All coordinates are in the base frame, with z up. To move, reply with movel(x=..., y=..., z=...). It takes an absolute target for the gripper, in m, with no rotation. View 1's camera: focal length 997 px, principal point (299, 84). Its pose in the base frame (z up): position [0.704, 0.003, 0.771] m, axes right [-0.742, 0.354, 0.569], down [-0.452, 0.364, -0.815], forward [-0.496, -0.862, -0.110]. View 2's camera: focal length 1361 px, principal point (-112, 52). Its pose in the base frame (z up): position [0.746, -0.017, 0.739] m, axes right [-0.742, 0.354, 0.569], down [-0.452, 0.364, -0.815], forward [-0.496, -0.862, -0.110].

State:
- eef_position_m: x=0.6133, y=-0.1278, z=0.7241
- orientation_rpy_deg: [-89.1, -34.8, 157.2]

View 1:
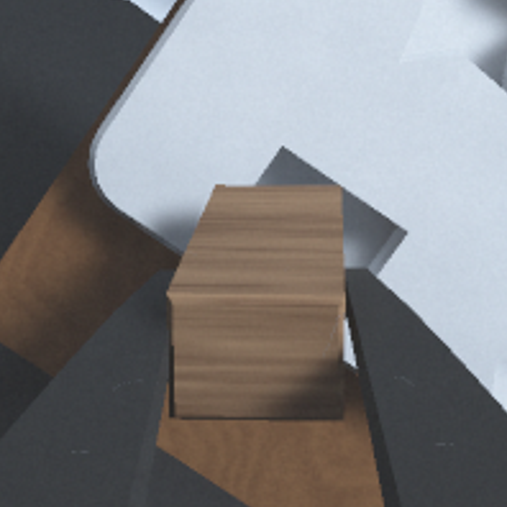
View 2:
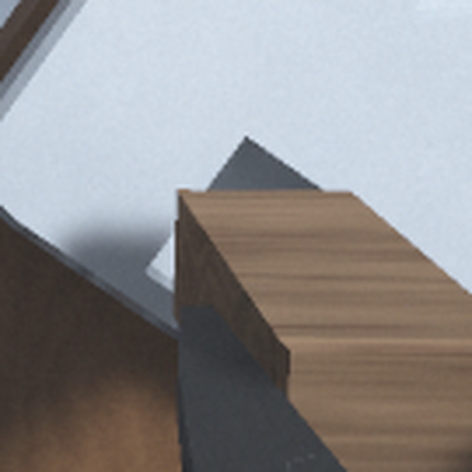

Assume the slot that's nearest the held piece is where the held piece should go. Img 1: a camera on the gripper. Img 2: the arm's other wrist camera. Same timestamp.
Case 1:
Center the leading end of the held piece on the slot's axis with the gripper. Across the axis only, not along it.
movel(x=0.6063, y=-0.1243, z=0.7235)
